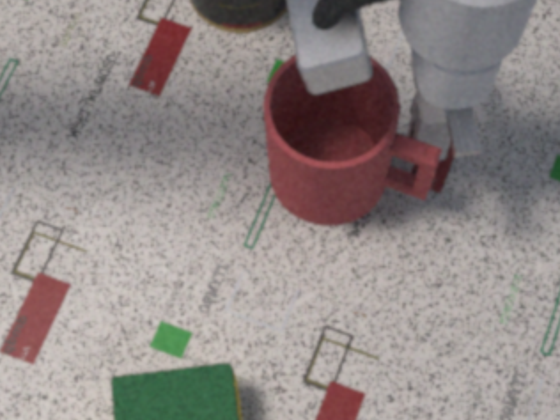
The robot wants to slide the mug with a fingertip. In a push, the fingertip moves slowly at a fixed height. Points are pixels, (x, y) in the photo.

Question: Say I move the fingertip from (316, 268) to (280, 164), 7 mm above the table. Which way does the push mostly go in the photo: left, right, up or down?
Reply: up

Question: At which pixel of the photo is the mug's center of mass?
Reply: (338, 149)

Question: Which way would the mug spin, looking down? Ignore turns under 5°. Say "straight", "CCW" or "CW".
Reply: CW
